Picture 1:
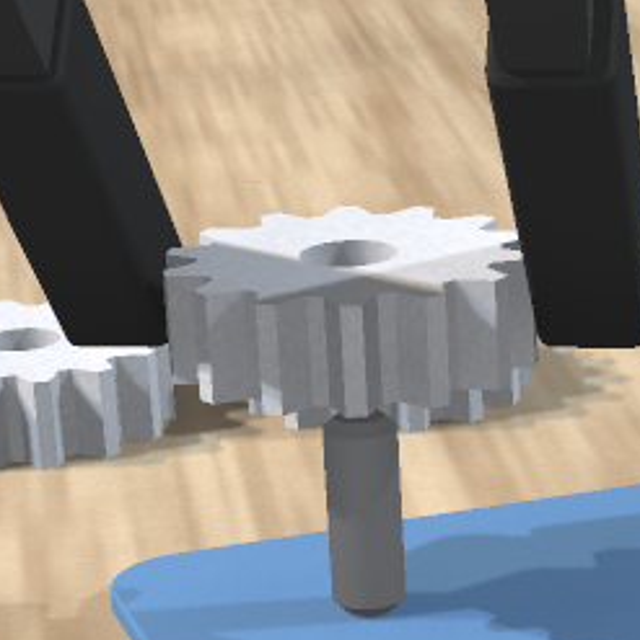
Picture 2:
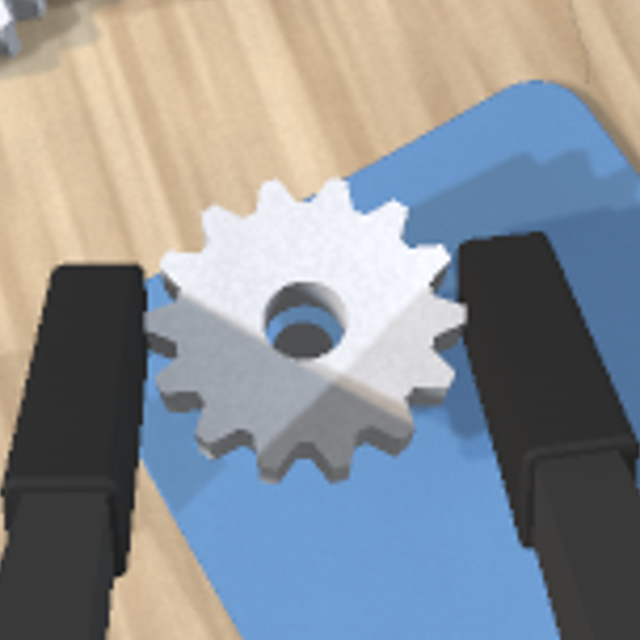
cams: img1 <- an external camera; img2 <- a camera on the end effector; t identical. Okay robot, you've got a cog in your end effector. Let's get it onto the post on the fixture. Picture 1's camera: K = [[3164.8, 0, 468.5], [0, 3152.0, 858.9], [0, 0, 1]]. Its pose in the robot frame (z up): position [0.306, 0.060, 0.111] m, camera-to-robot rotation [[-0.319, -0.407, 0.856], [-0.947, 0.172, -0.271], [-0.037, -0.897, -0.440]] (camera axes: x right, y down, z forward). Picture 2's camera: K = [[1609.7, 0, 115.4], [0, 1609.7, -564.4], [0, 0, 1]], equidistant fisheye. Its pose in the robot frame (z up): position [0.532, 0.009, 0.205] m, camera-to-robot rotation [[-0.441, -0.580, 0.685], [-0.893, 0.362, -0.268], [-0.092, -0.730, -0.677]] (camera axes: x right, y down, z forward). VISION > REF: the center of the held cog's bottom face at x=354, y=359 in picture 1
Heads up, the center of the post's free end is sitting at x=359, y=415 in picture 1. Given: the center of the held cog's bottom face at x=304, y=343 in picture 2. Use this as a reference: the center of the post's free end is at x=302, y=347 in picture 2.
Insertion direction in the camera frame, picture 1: [0.04, 0.90, 0.44]
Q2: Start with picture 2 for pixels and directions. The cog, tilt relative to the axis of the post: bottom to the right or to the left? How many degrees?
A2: 0 degrees
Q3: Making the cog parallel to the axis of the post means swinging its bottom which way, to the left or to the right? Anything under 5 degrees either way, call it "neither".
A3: neither
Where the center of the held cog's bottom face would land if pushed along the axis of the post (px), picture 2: x=303, y=355
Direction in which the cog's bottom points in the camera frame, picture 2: [0.09, 0.73, 0.68]
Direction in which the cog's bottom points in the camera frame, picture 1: [0.04, 0.90, 0.44]
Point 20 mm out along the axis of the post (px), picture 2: x=304, y=300
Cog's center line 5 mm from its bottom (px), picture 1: x=351, y=305
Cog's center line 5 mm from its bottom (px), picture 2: x=304, y=331
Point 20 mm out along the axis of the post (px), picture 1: x=347, y=199
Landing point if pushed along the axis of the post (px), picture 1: x=357, y=419
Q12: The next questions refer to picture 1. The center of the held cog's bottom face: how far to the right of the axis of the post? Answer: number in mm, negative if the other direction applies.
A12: -0.1
